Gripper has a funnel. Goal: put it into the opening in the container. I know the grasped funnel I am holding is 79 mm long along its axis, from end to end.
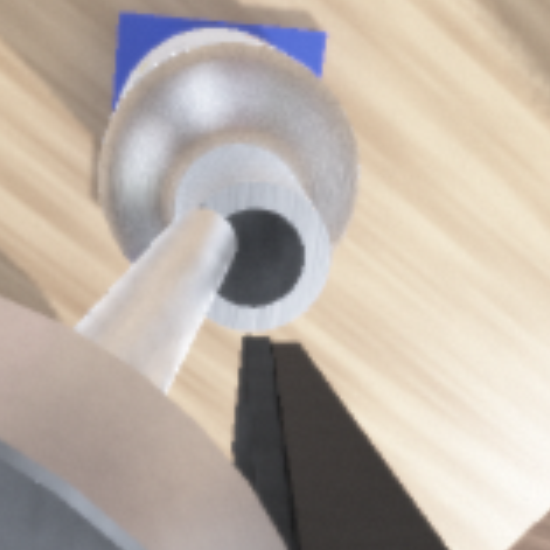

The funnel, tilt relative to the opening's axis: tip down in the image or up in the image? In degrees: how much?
5° up
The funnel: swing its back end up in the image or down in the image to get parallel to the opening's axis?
Up
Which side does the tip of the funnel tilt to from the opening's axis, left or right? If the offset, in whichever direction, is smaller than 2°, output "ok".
Right
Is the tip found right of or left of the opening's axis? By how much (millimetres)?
6.7 mm left
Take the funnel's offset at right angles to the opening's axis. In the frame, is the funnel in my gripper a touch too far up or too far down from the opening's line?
up
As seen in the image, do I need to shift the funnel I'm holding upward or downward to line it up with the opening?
downward
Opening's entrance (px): (254, 258)
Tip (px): (201, 242)
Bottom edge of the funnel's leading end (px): (202, 276)
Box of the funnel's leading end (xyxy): [167, 208, 236, 276]
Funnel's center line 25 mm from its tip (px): (144, 326)
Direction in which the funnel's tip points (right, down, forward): [0.25, -0.43, 0.86]
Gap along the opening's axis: 4.1 mm
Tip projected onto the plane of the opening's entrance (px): (200, 234)
